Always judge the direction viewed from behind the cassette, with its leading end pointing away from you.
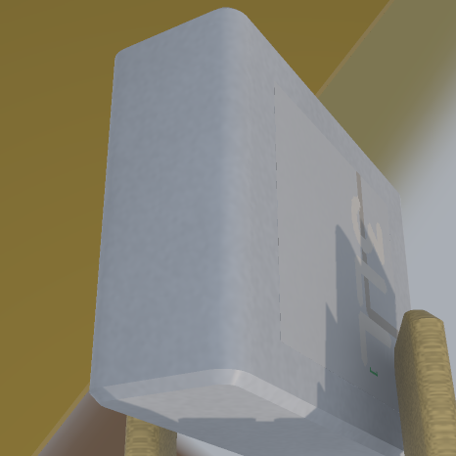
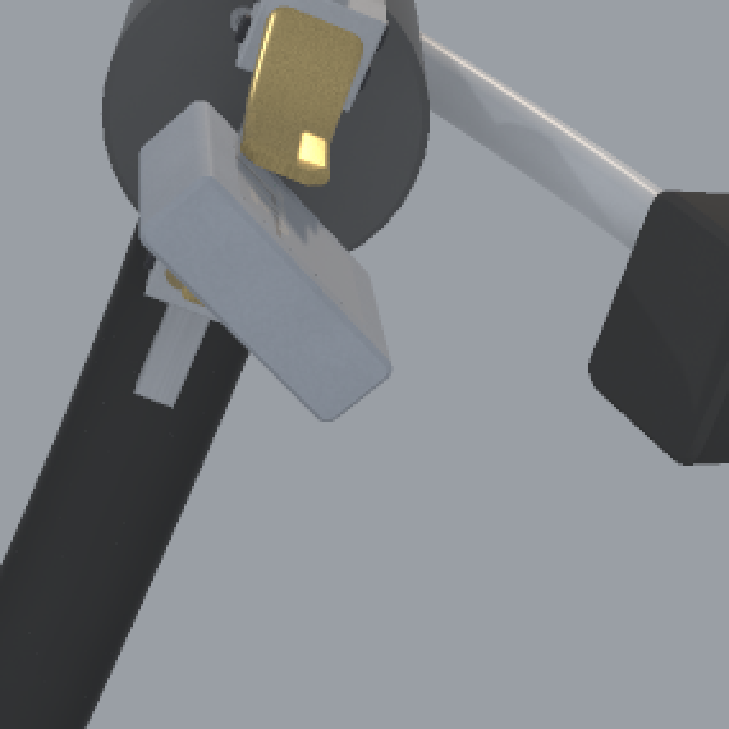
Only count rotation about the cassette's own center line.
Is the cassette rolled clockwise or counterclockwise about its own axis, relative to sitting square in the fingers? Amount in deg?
counterclockwise, 27 deg

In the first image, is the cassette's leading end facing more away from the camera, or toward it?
away

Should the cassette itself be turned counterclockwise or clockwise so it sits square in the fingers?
clockwise

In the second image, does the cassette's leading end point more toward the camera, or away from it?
toward
